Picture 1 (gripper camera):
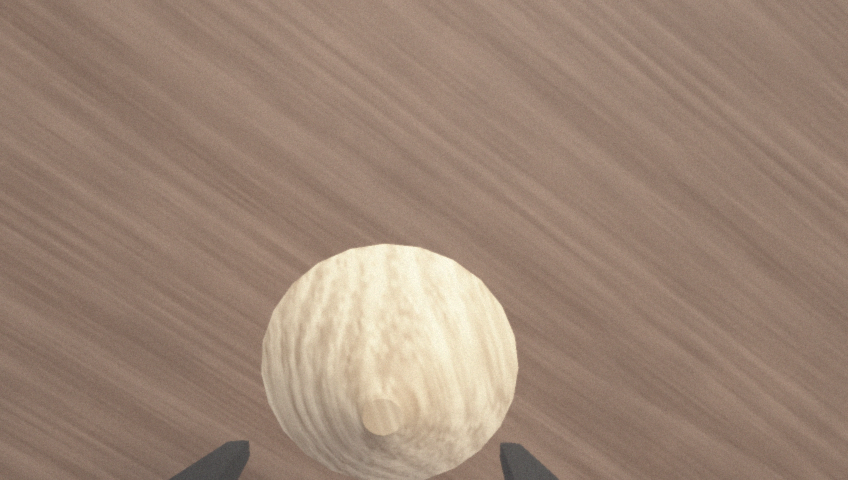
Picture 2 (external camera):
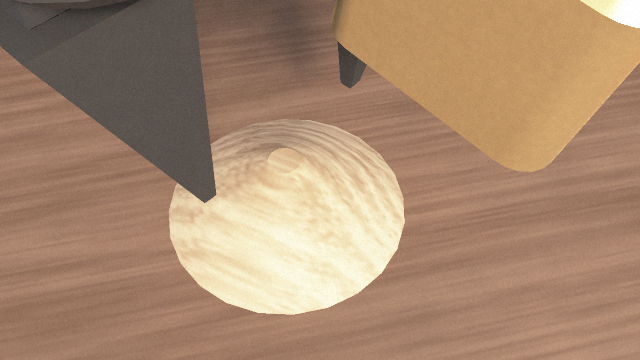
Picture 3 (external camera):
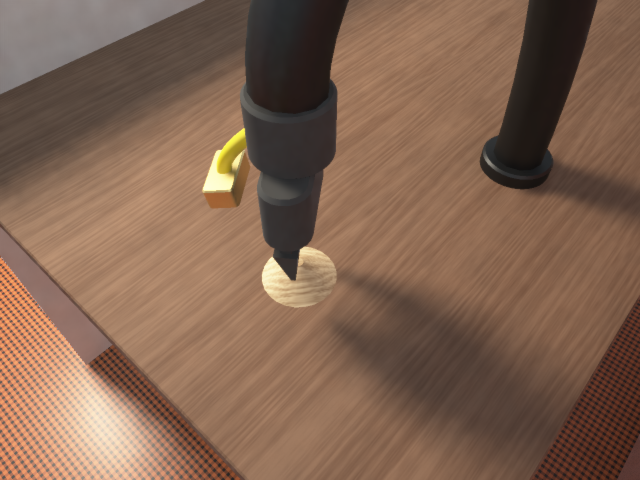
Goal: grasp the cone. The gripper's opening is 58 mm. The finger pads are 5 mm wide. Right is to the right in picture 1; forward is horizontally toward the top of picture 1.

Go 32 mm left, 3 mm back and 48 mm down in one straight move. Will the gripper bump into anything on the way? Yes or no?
Yes
